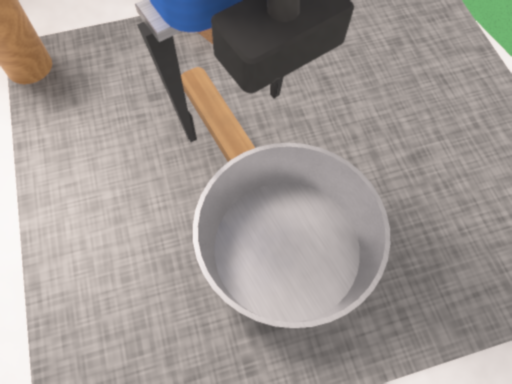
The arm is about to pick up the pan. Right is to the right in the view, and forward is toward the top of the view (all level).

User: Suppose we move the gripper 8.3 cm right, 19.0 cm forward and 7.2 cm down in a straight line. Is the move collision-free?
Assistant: Yes.
